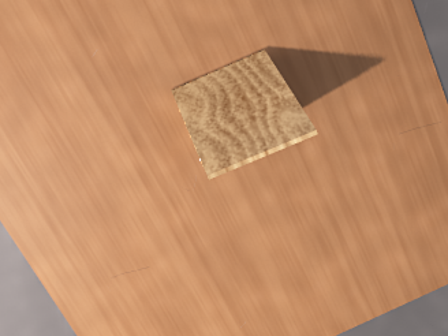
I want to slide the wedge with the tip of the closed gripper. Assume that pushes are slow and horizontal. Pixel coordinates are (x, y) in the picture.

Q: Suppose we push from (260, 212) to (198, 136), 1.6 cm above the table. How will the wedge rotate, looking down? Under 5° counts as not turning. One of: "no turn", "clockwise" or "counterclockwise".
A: clockwise

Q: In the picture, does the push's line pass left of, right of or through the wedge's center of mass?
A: Left of it
